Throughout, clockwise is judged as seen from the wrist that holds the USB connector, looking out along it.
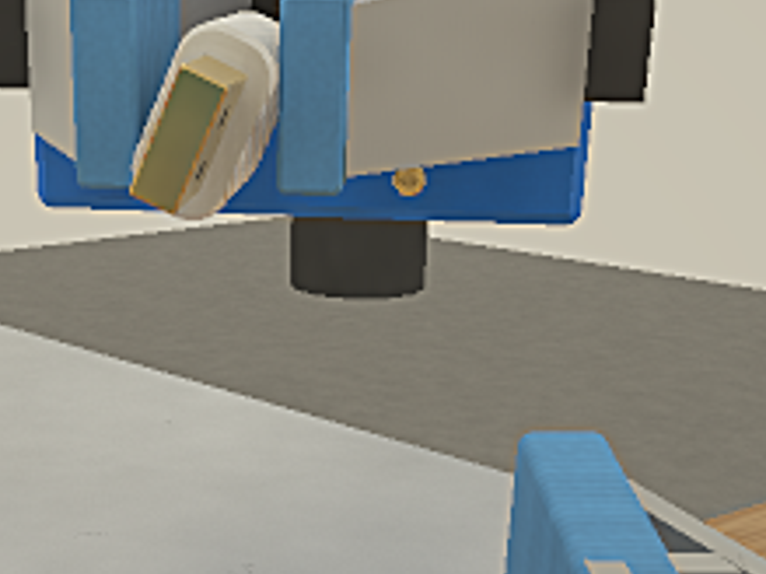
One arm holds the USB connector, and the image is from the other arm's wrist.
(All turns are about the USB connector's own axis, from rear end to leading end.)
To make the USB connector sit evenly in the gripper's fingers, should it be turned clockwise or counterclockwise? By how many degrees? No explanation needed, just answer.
Clockwise, 24°

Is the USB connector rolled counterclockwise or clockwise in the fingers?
Counterclockwise
